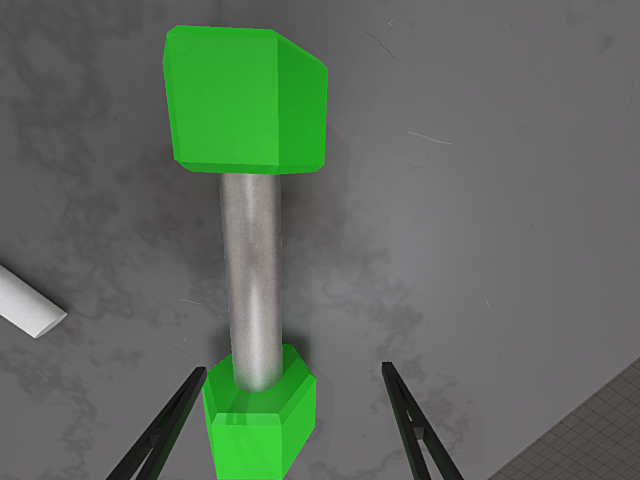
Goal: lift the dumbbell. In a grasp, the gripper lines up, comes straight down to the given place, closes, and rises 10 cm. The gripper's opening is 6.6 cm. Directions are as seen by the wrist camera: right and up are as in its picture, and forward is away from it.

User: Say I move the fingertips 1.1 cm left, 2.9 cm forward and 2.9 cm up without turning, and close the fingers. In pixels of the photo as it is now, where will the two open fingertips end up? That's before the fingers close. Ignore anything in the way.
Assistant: (208, 283) and (344, 280)

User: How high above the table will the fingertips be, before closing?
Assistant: 1.7 cm

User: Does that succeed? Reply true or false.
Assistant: true
